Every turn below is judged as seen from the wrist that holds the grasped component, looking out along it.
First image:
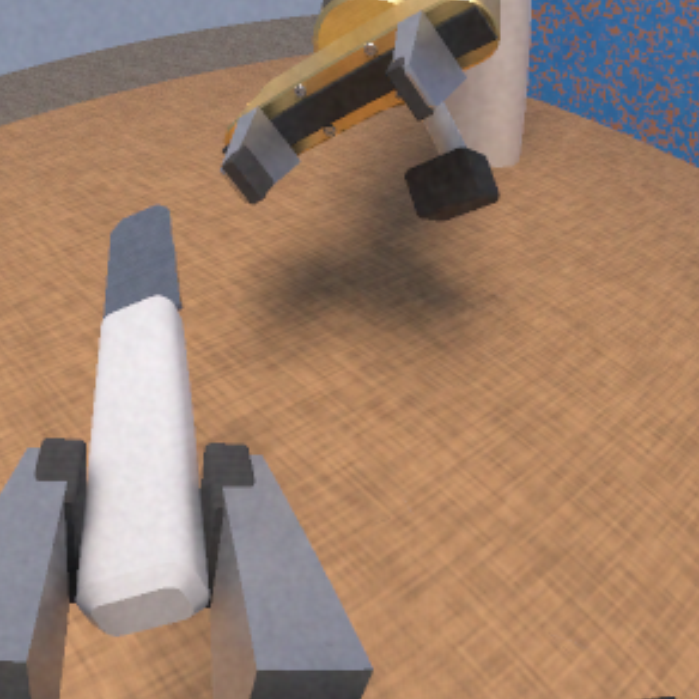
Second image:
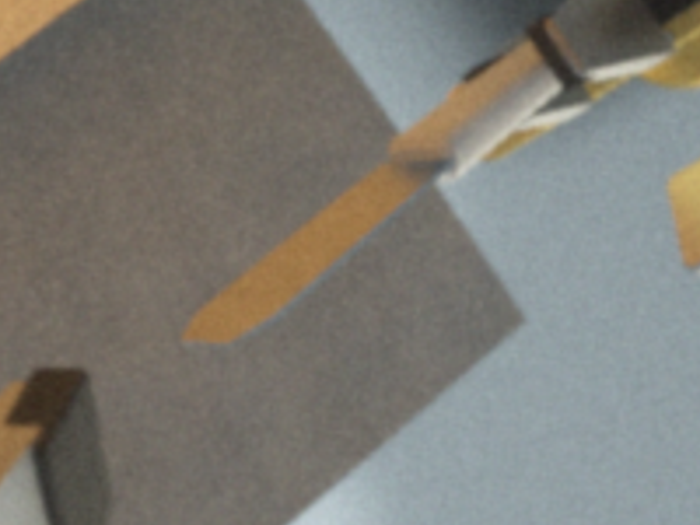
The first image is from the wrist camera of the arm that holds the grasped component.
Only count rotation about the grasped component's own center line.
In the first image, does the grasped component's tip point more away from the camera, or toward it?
Away
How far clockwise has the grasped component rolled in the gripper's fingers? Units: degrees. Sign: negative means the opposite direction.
-25.9
